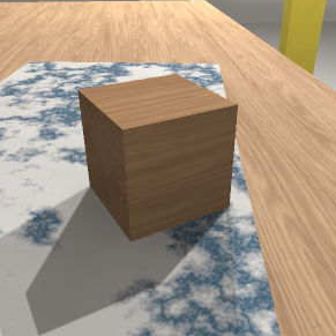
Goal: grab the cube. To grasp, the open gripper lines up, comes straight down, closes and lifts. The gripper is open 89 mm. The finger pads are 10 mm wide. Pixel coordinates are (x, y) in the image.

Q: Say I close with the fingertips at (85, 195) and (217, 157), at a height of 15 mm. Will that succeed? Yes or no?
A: Yes
